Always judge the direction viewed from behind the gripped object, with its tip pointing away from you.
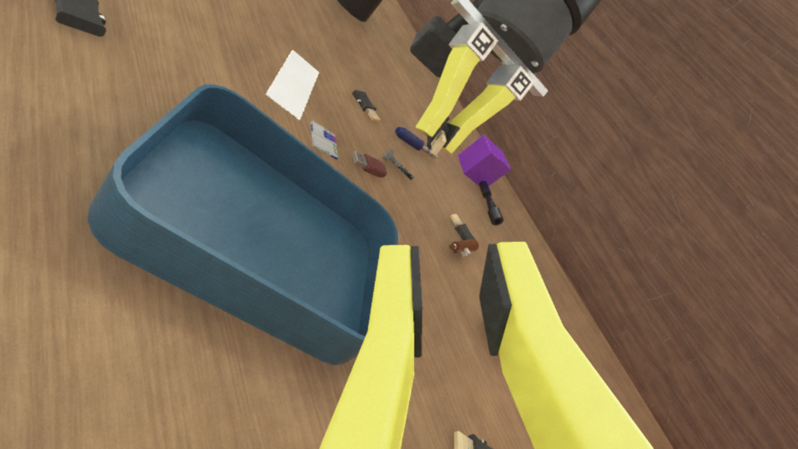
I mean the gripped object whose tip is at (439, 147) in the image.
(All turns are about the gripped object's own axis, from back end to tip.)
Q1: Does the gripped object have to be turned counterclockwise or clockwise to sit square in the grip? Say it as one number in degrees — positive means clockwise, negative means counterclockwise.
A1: -12
